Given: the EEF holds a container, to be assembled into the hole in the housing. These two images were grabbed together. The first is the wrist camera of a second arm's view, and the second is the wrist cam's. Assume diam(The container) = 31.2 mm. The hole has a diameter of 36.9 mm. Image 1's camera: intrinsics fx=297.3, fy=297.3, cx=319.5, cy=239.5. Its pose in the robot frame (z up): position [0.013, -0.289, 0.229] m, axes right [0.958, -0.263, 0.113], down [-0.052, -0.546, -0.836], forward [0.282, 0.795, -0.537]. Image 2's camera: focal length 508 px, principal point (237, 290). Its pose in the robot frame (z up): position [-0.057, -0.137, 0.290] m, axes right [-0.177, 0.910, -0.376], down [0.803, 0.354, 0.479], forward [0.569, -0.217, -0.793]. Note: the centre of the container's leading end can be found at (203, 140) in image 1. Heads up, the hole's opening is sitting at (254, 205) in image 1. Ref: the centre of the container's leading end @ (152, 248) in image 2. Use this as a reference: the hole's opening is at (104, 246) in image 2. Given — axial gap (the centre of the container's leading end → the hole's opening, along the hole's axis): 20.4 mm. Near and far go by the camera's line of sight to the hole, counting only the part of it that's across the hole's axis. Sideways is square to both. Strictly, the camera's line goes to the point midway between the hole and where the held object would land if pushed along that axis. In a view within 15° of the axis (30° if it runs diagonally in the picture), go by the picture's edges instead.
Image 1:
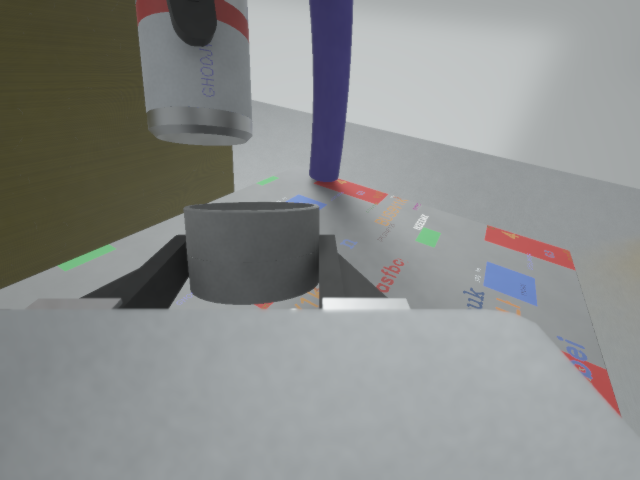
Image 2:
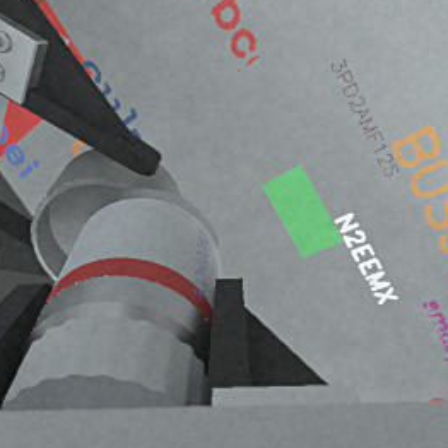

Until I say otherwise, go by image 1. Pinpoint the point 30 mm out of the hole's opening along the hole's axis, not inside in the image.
(250, 100)
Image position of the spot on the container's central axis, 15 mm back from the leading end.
(200, 90)
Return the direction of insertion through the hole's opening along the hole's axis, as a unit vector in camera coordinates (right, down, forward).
[0.00, 0.98, 0.18]
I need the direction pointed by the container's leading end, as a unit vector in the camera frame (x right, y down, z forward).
[0.00, 0.98, 0.18]
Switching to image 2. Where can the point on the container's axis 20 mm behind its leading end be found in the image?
(139, 299)
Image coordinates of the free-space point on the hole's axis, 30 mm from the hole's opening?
(78, 313)
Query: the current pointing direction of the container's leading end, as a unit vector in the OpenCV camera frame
[-0.01, -0.58, 0.81]
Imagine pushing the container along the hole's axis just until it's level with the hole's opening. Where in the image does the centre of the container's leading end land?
(162, 208)
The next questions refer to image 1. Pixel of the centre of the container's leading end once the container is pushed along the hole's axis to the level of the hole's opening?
(208, 203)
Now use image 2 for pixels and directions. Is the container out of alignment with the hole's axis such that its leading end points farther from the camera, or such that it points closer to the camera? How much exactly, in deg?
0°
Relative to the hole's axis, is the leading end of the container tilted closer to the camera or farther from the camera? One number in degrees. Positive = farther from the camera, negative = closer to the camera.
0
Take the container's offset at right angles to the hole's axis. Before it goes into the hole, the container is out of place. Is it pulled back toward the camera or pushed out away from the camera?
Pulled back
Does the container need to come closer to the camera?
No.
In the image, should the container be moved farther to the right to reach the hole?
No
